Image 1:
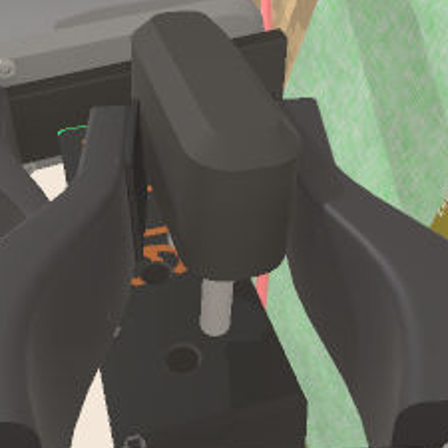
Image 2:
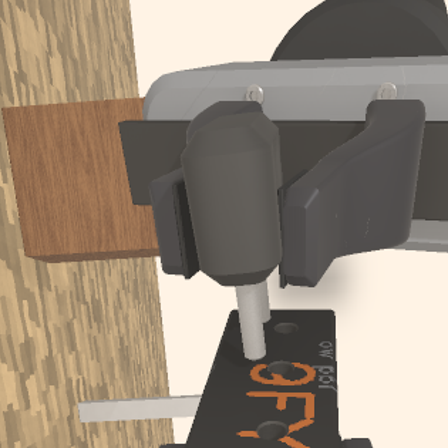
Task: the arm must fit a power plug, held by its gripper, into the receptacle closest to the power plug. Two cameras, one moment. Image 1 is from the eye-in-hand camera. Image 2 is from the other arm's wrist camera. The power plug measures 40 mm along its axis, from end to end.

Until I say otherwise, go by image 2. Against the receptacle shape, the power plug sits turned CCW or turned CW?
CCW
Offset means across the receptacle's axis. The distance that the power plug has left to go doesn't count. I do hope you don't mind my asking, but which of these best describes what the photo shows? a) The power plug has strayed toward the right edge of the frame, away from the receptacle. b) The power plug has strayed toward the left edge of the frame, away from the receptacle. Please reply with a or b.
b
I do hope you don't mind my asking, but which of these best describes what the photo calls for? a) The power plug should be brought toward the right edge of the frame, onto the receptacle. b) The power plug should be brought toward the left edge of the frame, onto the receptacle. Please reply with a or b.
a
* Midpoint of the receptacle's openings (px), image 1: (168, 312)
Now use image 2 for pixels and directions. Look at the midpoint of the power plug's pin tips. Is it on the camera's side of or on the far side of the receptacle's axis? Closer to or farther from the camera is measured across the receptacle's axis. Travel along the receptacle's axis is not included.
Camera's side
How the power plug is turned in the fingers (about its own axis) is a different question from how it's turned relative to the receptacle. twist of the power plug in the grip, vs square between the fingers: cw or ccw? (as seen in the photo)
ccw
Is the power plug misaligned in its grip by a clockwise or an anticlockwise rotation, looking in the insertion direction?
Anticlockwise
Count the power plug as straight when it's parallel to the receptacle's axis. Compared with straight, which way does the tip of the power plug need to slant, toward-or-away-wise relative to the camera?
Away from the camera
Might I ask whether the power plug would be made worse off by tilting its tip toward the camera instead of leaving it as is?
Yes
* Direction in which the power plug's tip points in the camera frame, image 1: [-0.05, 0.83, 0.56]
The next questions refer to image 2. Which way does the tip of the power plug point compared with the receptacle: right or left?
Right
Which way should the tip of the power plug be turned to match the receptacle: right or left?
Left
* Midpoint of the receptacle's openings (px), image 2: (283, 346)
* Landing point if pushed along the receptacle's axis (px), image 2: (259, 350)
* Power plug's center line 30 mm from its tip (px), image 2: (240, 183)
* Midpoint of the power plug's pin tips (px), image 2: (258, 337)
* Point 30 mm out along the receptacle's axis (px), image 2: (281, 199)
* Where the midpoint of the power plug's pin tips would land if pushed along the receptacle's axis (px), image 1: (197, 296)
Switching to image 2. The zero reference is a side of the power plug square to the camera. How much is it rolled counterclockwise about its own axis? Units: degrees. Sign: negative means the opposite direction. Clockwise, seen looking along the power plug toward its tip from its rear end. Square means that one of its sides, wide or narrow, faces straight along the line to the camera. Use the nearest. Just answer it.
-6.7
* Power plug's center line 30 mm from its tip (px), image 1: (205, 126)
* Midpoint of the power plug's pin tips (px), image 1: (196, 282)
